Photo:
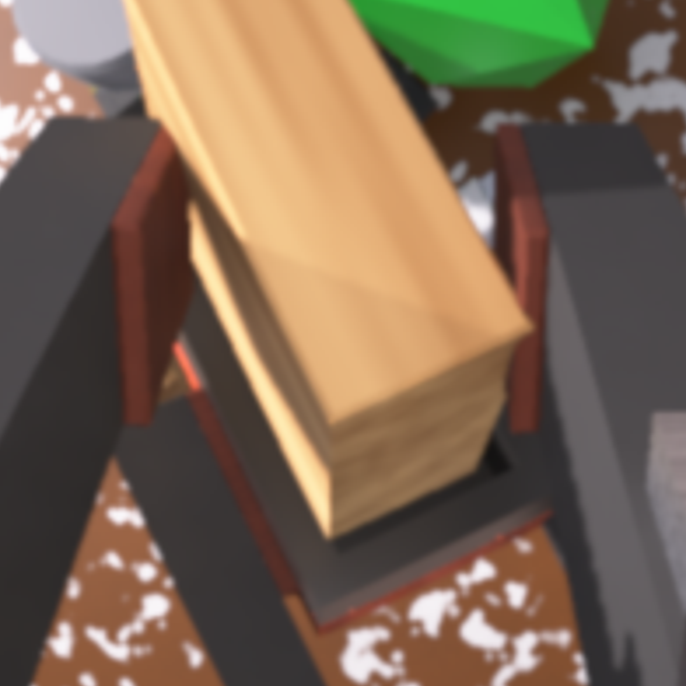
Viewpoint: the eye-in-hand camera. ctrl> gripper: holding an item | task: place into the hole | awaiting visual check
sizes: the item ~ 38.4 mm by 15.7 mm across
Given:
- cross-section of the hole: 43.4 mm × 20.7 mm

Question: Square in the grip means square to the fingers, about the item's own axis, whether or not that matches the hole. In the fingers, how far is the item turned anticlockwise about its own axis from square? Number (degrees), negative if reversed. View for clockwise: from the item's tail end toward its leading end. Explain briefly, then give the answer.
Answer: Across its leading end, its midline runs from (250,369) to (382,311)
Square in the fingers, that would run from (244,337) to (389,342)
So it's rolled about 27° anticlockwise
Final answer: 27
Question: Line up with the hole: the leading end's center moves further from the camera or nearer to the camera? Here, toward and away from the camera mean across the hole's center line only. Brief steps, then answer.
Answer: Leading end at (316,340), hole at (334,331)
Gap along the axis ≈ 4.9 mm
Pushed straight in, it lands at (316,355)
Its miss has a component of 24.0 px nearer to the camera
Scale that way ≈ 8.9 px/mm
Offset = 24.0 / 8.9 = 2.7 mm
Final answer: Further
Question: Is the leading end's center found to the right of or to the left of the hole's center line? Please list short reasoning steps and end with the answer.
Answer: Leading end at (316,340), hole at (334,331)
Gap along the axis ≈ 4.9 mm
Pushed straight in, it lands at (316,355)
Its miss has a component of 17.0 px to the left
Scale that way ≈ 9.52 px/mm
Offset = 17.0 / 9.52 = 1.8 mm
Final answer: Left
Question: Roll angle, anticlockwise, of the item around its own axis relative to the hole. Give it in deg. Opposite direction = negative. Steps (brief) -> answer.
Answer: Across its leading end, its midline runs from (250,369) to (382,311)
Matched to the hole, that would run from (250,370) to (381,310)
So it's rolled about 1° clockwise
Final answer: -1
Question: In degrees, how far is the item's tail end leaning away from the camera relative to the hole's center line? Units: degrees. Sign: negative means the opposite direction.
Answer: -1
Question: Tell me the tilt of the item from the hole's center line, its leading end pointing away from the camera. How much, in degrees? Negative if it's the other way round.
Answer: 1
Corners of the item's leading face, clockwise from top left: (178,216), (304,163), (466,469), (331,533)
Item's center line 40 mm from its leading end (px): (314,174)
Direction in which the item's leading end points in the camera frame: [-0.03, 0.54, 0.84]
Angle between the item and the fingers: 45 deg
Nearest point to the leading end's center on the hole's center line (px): (335,316)
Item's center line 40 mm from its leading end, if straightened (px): (319,168)
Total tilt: 1 deg
